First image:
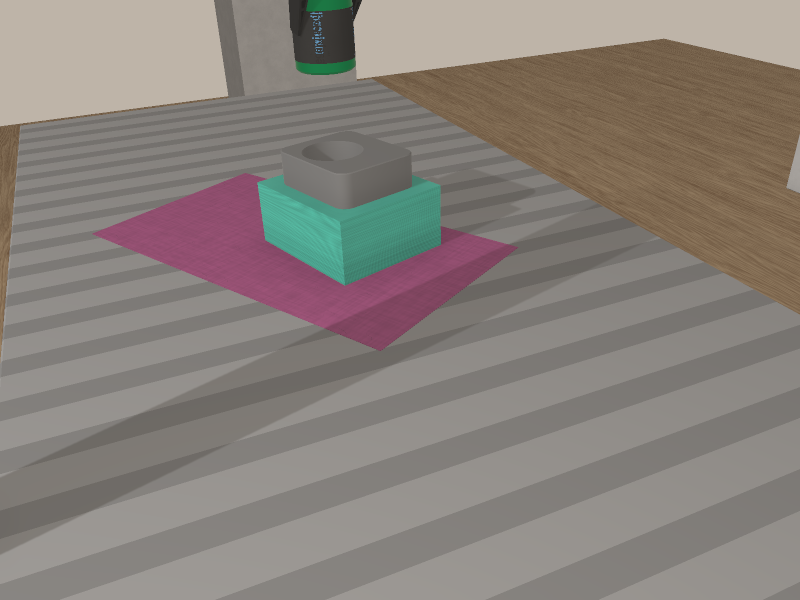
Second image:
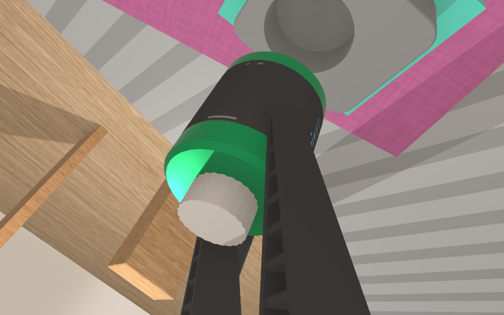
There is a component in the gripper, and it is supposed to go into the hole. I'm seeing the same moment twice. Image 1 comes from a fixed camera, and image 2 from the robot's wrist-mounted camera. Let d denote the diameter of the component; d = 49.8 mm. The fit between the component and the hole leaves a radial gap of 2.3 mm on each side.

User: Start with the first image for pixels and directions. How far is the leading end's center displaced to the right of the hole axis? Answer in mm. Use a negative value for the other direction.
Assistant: 0.2
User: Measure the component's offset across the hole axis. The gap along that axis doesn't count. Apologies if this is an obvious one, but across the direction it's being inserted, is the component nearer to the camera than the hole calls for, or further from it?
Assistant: further
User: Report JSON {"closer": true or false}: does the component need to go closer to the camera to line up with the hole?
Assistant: {"closer": true}
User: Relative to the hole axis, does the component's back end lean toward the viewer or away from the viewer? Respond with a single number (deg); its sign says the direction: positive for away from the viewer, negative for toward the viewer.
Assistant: 0
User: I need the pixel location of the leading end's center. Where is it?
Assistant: (326, 68)
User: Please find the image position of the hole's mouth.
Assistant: (332, 150)
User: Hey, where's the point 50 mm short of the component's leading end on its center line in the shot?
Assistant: (320, 4)
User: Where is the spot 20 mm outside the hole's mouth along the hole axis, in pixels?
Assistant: (330, 128)
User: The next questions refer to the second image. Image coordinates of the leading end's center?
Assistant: (273, 98)
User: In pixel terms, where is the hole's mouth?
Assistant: (307, 32)
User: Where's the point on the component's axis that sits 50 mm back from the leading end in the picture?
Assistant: (235, 175)
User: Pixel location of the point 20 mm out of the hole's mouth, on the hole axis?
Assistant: (299, 49)
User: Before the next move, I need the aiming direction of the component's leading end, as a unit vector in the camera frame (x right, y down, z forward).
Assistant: [0.32, -0.69, 0.65]
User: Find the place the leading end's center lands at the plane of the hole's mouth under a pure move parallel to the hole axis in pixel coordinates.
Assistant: (307, 30)
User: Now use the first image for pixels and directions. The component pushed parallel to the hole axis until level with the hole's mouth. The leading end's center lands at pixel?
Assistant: (332, 150)
